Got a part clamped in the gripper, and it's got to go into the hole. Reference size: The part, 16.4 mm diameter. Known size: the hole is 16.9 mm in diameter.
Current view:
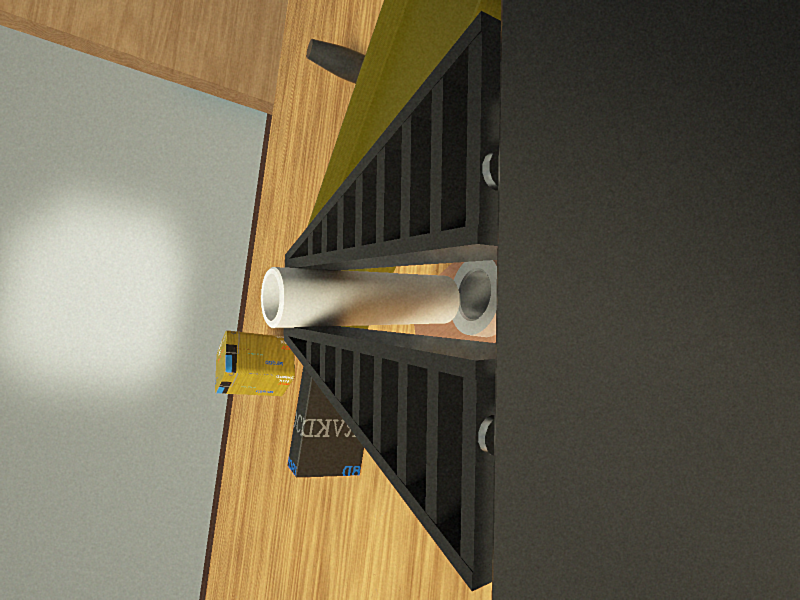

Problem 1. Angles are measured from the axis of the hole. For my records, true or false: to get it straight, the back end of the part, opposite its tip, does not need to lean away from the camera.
False

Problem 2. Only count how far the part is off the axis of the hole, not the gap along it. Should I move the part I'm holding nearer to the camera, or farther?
I should move it nearer.

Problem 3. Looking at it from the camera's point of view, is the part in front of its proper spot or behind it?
behind

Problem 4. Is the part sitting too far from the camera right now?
Yes

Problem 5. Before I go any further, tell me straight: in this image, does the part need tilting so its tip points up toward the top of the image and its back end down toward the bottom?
No

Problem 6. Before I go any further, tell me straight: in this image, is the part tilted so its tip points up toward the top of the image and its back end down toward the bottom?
Yes

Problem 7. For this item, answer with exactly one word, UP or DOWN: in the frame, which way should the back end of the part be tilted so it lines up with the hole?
UP

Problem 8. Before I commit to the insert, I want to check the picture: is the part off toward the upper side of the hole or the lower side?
It's off toward the lower side in the picture.

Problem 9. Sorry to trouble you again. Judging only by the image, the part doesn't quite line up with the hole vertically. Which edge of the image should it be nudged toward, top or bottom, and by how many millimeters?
Top, 3.5 mm
